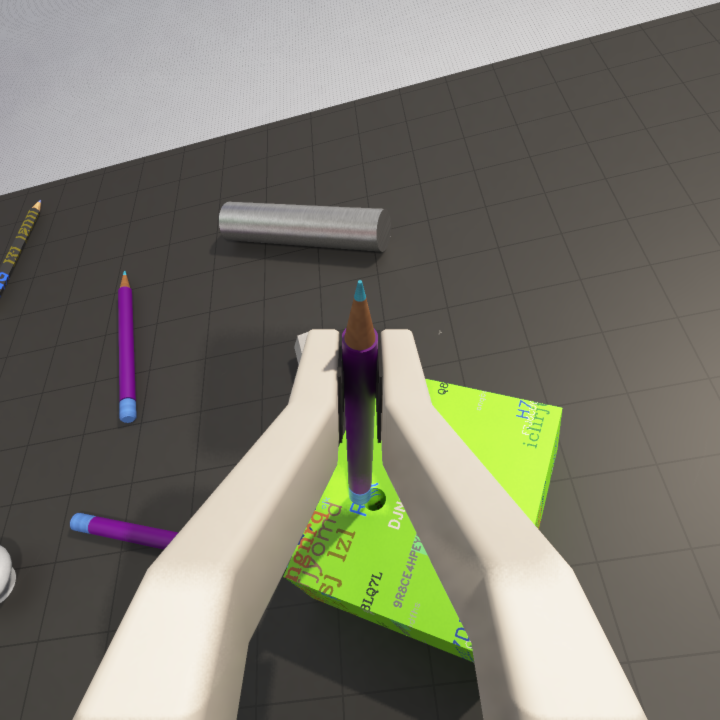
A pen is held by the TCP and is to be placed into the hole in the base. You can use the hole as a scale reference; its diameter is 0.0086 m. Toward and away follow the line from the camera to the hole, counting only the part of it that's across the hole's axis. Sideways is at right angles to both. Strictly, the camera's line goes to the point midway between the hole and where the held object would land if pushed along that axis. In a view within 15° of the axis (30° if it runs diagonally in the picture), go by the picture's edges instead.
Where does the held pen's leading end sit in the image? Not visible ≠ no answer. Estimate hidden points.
(359, 495)
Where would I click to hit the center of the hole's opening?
(374, 499)
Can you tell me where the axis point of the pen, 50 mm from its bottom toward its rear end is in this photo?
(359, 430)
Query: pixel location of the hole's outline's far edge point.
(368, 489)
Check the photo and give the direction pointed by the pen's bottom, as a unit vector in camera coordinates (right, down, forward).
[0.00, 0.56, 0.83]
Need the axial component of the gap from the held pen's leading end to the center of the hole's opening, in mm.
3.9 mm
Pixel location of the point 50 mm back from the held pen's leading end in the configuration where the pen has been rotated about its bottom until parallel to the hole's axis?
(320, 432)
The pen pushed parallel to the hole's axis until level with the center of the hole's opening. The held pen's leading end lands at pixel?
(362, 499)
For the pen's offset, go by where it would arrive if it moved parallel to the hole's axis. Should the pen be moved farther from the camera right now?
No
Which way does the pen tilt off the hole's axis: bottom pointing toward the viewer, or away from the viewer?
Away
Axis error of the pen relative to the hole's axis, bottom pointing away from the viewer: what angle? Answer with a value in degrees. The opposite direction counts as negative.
7
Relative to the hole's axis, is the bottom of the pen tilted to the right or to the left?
Left
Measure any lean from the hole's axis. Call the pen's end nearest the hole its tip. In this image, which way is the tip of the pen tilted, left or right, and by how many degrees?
Left, 11 degrees
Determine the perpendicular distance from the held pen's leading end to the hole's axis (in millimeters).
4.4 mm
